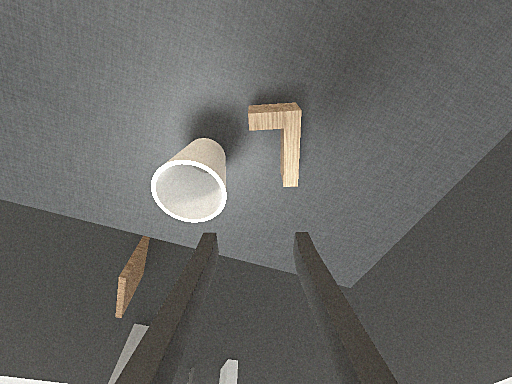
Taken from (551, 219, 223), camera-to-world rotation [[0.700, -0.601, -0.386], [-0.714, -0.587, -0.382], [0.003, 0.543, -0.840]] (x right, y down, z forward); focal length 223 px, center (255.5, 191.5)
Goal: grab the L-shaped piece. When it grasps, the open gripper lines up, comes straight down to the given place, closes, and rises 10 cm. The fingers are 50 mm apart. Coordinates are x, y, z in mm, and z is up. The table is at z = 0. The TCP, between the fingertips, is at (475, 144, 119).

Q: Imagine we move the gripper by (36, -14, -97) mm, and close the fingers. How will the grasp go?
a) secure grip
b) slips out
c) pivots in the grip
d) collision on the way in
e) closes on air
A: a

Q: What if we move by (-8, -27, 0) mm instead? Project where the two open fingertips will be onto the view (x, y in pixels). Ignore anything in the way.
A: (239, 267) and (308, 267)

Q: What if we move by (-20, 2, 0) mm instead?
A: (196, 256) and (269, 255)

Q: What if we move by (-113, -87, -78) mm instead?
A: (223, 276) and (261, 276)

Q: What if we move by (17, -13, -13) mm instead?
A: (250, 226) and (322, 225)

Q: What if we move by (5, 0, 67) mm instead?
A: (201, 360) and (328, 360)
